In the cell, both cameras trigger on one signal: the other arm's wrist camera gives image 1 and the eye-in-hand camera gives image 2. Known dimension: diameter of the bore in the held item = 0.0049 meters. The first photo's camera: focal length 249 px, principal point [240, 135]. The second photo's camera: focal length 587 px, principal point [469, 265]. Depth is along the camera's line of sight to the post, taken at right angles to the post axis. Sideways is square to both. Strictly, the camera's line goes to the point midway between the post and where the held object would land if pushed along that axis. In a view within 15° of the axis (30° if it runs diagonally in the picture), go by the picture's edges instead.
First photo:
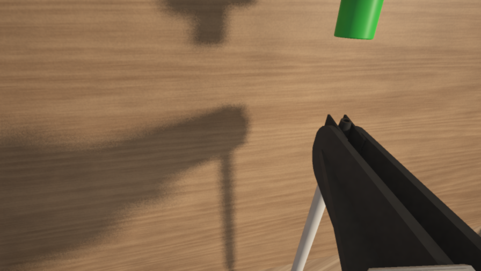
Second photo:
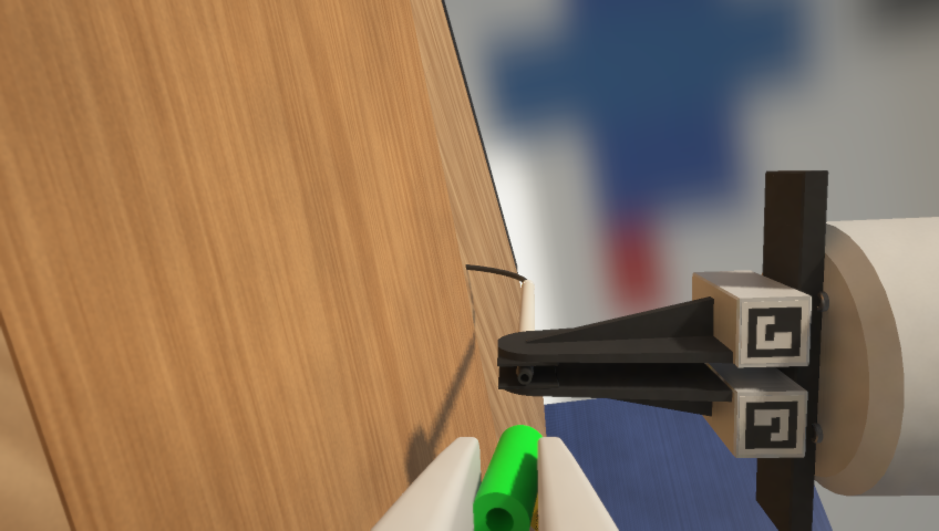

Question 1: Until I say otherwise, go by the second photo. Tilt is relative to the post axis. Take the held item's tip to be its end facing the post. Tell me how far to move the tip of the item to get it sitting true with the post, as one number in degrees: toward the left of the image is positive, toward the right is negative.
7.3°
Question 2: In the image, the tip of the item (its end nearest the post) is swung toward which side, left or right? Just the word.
right
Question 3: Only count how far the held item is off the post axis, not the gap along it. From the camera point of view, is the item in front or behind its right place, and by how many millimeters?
Behind, 5.8 mm
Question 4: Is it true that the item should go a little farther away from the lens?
No
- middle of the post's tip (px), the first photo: [346, 120]
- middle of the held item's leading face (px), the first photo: [352, 37]
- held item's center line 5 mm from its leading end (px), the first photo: [357, 17]
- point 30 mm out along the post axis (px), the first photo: [378, 23]
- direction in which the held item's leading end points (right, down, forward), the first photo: [-0.06, 0.90, 0.43]
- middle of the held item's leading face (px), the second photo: [522, 447]
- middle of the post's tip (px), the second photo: [524, 378]
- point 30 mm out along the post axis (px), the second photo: [522, 429]
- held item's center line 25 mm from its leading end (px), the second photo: [501, 513]
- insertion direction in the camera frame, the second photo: [0.11, -0.16, 0.98]
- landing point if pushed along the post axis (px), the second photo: [524, 399]
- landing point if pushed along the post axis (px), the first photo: [329, 119]
